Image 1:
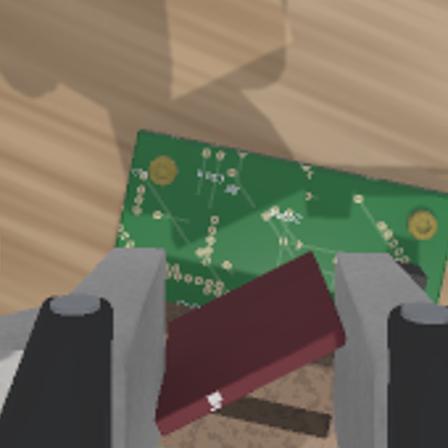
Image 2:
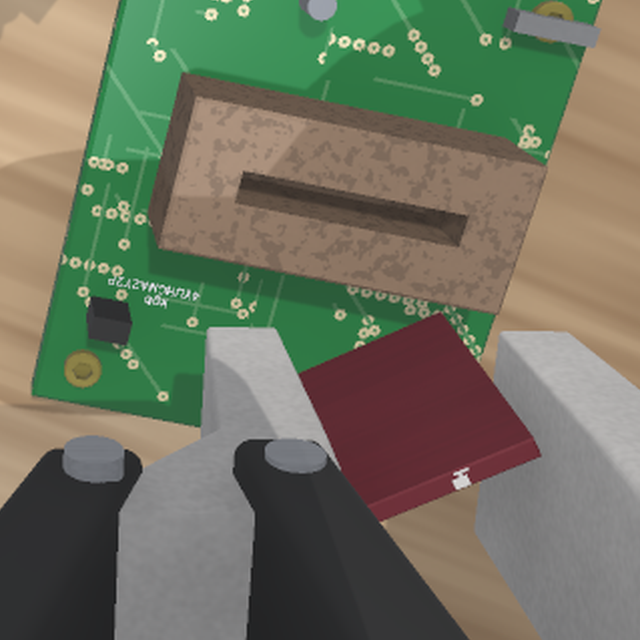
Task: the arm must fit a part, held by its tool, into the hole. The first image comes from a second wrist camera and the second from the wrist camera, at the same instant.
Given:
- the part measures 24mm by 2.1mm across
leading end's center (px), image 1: (243, 291)
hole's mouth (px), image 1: (246, 408)
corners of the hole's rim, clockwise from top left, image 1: (165, 378), (332, 414), (327, 439), (160, 402)
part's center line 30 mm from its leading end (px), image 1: (251, 375)
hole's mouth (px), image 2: (351, 209)
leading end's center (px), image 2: (344, 361)
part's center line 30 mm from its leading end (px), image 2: (407, 488)
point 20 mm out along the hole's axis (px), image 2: (401, 271)
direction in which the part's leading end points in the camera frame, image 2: [0.06, -0.28, 0.96]
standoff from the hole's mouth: 0.5 mm
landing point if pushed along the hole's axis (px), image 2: (343, 359)
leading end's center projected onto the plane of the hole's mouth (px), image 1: (243, 290)

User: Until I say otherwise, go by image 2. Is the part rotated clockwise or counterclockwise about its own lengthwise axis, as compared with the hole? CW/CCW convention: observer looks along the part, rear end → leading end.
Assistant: counterclockwise

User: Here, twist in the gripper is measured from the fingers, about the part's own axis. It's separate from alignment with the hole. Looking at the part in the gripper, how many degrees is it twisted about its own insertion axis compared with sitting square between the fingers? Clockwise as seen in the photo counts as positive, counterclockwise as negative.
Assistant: -28°

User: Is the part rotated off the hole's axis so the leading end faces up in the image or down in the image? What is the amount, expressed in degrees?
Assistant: down, 1°

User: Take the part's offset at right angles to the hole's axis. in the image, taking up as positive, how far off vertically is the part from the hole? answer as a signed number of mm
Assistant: -18.1 mm

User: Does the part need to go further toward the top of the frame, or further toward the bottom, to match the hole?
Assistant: Further toward the top

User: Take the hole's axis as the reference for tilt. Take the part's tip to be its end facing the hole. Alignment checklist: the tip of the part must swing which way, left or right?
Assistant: left

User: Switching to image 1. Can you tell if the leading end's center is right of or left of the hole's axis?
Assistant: left

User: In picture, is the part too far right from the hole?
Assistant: No
